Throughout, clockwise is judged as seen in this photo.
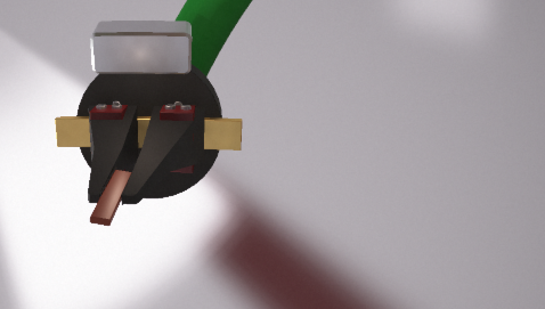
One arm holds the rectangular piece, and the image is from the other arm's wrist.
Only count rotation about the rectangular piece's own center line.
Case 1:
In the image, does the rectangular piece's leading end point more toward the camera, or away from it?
toward
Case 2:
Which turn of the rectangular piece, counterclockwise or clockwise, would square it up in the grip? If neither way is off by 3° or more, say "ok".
counterclockwise
